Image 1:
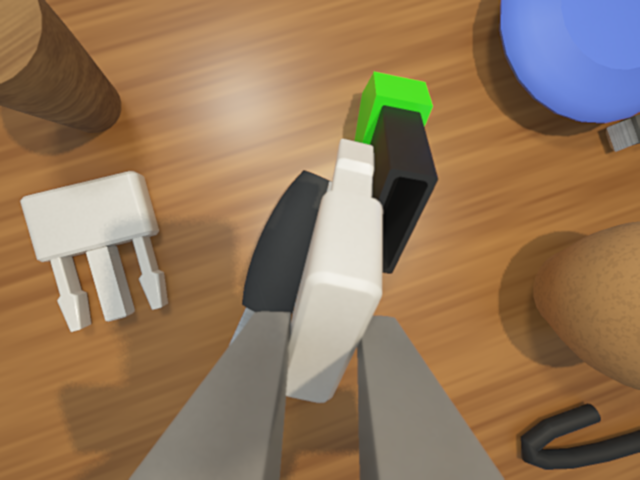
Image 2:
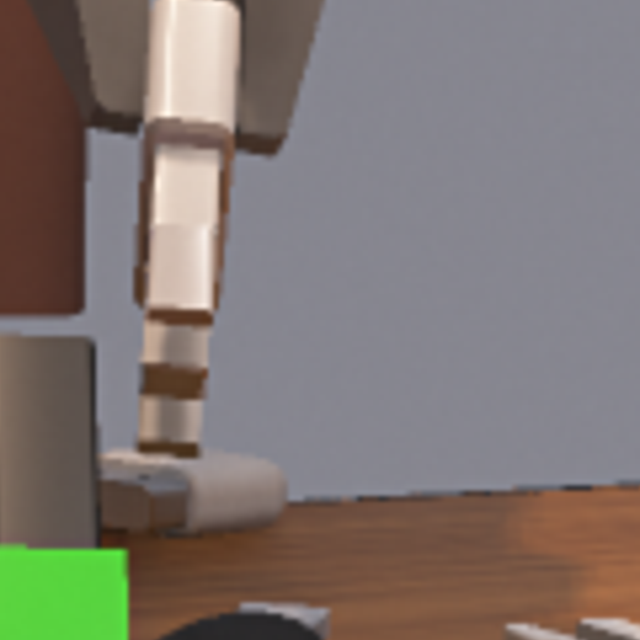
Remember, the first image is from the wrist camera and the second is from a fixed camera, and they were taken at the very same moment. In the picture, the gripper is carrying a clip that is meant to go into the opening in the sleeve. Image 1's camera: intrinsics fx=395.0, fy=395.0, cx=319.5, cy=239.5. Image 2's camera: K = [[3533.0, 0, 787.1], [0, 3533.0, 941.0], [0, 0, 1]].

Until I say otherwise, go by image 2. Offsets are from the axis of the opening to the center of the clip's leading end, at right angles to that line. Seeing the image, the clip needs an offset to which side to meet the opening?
The left
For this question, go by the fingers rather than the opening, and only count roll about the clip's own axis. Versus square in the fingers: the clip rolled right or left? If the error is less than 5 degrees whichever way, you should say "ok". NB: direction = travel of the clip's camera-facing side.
Left
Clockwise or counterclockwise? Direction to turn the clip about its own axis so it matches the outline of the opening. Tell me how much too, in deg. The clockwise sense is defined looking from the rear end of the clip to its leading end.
1 degree counterclockwise
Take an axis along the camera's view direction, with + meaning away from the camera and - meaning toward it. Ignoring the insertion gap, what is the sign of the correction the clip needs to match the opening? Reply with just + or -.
+
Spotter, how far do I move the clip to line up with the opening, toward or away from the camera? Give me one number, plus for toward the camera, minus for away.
-7.9 mm
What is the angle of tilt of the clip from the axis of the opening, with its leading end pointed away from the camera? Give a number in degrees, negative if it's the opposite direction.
2
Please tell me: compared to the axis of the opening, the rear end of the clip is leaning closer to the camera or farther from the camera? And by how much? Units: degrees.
2 degrees closer
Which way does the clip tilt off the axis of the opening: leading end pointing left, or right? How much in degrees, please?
5 degrees left
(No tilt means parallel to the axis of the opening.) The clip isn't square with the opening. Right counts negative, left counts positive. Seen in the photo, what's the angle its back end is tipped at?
-5°
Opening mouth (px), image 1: [391, 228]
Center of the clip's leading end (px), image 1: [342, 194]
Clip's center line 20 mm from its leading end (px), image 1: [334, 252]
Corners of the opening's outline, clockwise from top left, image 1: [395, 175], [430, 181], [388, 270], [360, 265]
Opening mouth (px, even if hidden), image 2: [36, 435]
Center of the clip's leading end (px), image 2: [173, 384]
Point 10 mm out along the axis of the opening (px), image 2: [34, 366]
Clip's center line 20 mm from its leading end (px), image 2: [181, 246]
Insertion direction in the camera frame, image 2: [0.12, 0.87, -0.49]
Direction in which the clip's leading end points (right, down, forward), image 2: [0.04, 0.88, -0.47]
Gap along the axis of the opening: 1.0 mm
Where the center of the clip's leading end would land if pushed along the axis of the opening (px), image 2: [173, 391]
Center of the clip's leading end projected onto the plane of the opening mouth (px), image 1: [342, 191]
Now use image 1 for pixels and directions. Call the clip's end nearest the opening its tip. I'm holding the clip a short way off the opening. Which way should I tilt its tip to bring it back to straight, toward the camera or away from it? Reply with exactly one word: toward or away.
toward
